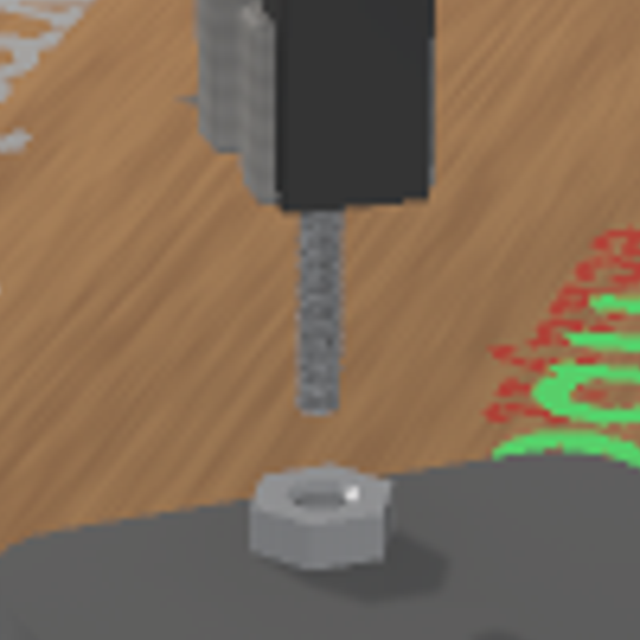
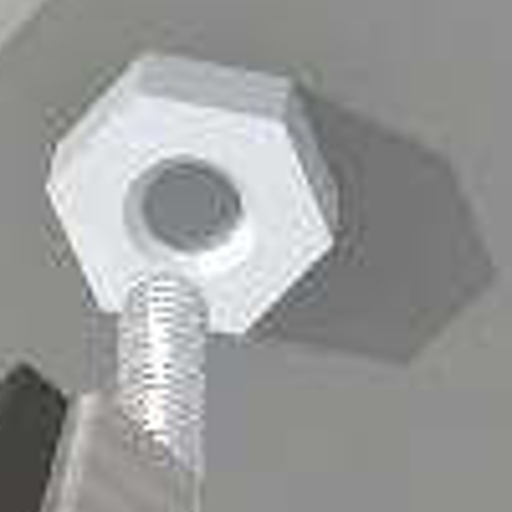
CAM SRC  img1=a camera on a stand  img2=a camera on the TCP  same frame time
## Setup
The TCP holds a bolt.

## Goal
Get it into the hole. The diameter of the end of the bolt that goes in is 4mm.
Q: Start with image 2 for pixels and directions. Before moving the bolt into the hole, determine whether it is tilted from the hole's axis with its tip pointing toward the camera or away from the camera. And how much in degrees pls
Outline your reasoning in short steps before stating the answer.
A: If it were straight, the bolt would be seen about 31° from end-on
It's seen about 34° from end-on
Its back end leans 34 - 31 = 3° away from the camera, so its tip points toward the camera
So: 3° toward
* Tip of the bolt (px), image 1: (317, 405)
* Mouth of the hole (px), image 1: (322, 494)
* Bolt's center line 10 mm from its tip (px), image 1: (319, 303)
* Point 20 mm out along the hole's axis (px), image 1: (321, 282)
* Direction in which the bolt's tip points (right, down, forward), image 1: [-0.02, 0.86, 0.51]
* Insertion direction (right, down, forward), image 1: [0.00, 0.90, 0.43]
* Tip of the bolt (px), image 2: (165, 306)
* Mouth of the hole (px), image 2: (190, 217)
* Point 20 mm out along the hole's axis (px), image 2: (148, 442)
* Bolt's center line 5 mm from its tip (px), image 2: (161, 369)
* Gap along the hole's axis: 8.4 mm
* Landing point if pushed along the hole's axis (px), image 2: (182, 216)
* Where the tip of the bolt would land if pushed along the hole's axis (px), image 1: (318, 493)
